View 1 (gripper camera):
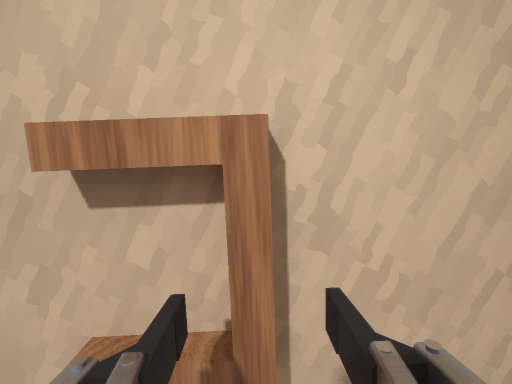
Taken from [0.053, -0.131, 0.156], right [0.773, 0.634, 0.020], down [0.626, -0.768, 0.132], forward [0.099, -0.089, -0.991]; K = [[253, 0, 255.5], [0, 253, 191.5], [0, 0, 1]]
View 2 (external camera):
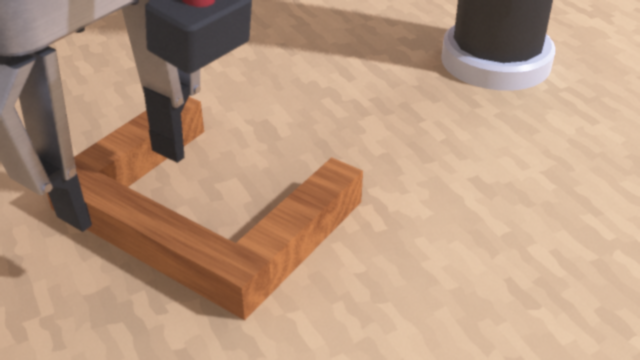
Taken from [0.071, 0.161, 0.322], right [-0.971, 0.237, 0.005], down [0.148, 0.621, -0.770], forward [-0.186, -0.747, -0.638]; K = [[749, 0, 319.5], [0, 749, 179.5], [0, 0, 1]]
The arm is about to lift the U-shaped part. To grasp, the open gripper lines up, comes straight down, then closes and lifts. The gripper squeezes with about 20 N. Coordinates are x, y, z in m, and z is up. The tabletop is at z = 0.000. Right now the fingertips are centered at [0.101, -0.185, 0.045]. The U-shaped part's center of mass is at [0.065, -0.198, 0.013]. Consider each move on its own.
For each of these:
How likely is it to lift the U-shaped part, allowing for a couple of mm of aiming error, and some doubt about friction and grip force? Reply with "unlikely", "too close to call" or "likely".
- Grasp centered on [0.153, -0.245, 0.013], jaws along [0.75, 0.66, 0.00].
unlikely
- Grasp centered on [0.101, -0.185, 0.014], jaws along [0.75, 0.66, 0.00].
likely
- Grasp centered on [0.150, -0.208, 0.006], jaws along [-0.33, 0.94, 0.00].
unlikely
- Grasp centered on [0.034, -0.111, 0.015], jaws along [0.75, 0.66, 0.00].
unlikely
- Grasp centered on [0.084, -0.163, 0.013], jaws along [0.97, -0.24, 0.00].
unlikely
